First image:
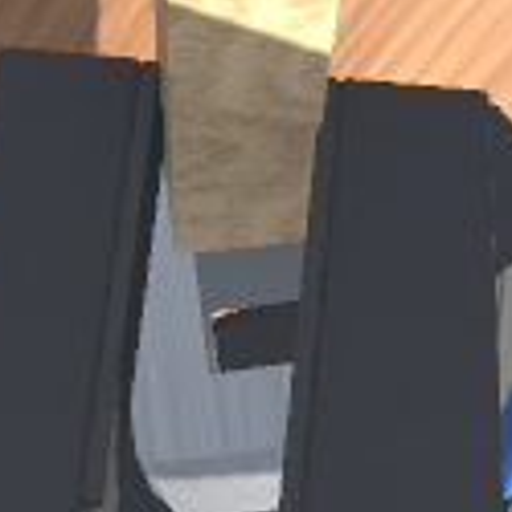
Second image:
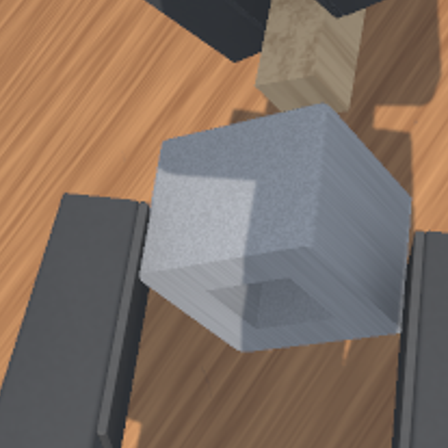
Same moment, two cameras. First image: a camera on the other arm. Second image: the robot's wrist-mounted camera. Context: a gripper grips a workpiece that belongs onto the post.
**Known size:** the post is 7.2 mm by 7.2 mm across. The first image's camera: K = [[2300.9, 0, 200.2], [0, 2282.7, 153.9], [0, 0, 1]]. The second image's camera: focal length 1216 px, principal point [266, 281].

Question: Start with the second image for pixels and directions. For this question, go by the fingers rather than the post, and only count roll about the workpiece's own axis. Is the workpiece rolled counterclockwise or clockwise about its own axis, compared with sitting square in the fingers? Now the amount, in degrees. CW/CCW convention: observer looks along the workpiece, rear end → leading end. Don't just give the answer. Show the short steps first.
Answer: Across its leading end, its midline runs from [210, 186] to [373, 152]
Square in the fingers, that would run from [195, 160] to [383, 179]
So it's rolled about 31° counterclockwise
Answer: Counterclockwise, 31°
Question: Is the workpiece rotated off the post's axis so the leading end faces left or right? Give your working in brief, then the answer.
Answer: Leading end at [289, 169]
10 mm back along its center line: [277, 260]
If it were straight, that would be at [272, 263]
The difference has a component of 4.9 px right
At about 10.55 px/mm, that's 4.9 / 10.55 = 0.5 mm
Its rear end leans asin(0.5 / 10) = 3° that way, so its leading end points left
Answer: Left
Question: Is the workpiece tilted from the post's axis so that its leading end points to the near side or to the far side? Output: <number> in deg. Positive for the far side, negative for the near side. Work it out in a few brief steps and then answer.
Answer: Leading end at [289, 169]
10 mm back along its center line: [277, 260]
If it were straight, that would be at [272, 263]
The difference has a component of 3.2 px to the near side
At about 3.92 px/mm, that's 3.2 / 3.92 = 0.8 mm
Its rear end leans asin(0.8 / 10) = 5° that way, so its leading end points to the far side
Answer: 5
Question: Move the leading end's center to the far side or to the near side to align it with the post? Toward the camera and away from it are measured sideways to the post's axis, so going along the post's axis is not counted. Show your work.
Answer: The second image: leading end at [289, 169], post at [301, 98]
The first image: leading end at [275, 292], post at [232, 186]
Let g be the gap along the axis, d the offset away from the second image's camera, and s the offset to the right in the second image
s ≈ 0.0 mm
In the second image it looks 7.0 mm out along the axis: 0.87 g + 0.49 d = 7.0
In the first image it looks 6.2 mm out along the axis: 0.35 g - 0.66 d - 0.66 s = 6.2
Solving: g = 10.3 mm, d = -3.9 mm
Answer: Far side
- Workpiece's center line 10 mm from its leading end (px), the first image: [284, 345]
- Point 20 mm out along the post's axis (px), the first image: [227, 296]
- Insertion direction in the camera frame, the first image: [0.00, -0.36, -0.93]
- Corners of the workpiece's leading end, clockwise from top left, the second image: [158, 139], [327, 99], [415, 198], [257, 227]
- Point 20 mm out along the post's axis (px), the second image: [269, 274]
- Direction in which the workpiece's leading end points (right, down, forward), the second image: [0.12, -0.90, 0.43]
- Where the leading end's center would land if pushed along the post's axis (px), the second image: [305, 79]
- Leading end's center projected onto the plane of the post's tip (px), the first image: [281, 234]
